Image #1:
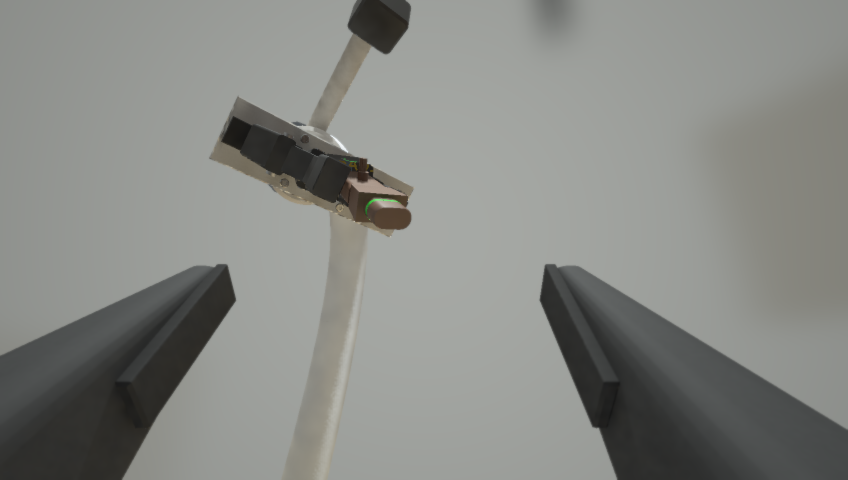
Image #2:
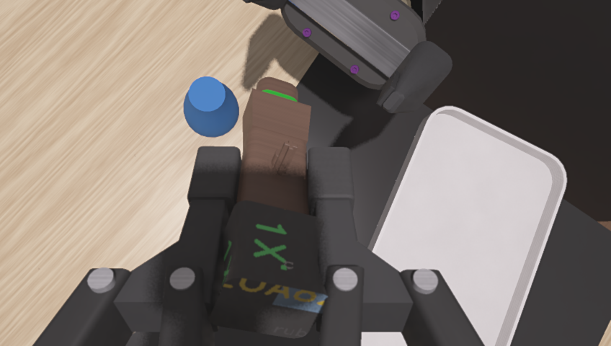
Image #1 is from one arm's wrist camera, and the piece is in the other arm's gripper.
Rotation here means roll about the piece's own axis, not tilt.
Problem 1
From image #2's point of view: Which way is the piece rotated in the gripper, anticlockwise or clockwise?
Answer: clockwise
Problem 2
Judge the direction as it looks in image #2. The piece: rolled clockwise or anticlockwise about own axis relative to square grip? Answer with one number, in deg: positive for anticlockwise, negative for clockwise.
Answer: -20.2
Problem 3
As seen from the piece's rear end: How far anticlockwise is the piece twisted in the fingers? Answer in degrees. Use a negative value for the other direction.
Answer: -20.2
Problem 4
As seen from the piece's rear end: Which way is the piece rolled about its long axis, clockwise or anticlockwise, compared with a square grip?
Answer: clockwise
